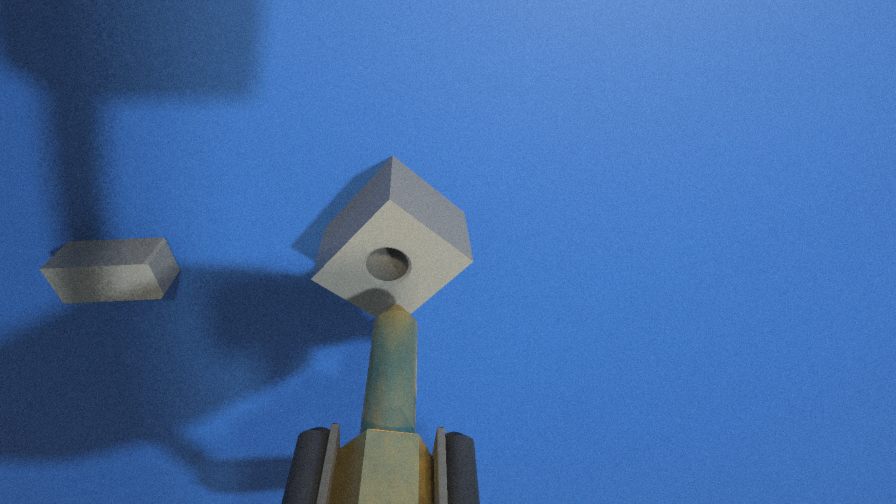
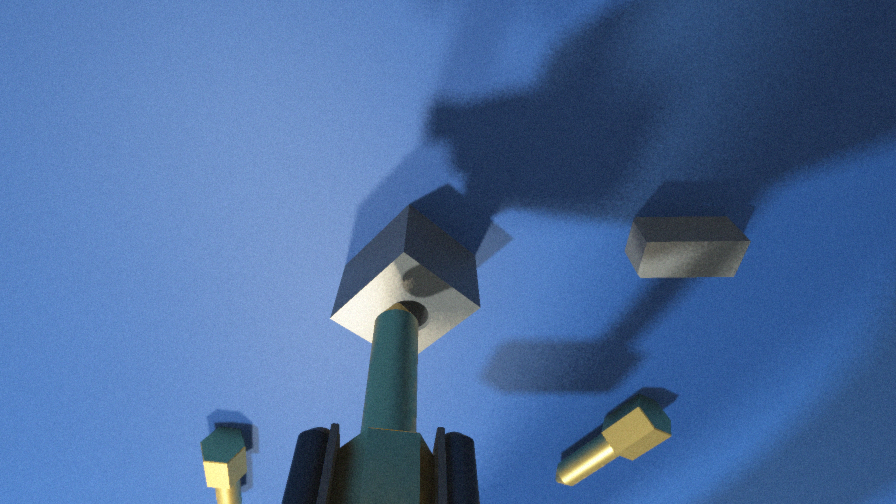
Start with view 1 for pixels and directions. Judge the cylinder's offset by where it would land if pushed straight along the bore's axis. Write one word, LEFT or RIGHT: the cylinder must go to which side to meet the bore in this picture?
LEFT

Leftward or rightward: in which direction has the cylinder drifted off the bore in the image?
Rightward

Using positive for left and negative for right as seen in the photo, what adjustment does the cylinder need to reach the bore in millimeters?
+3.7 mm

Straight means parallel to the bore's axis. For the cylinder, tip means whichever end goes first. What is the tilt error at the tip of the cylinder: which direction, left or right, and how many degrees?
Right, 2°

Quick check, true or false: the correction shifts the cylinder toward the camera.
True
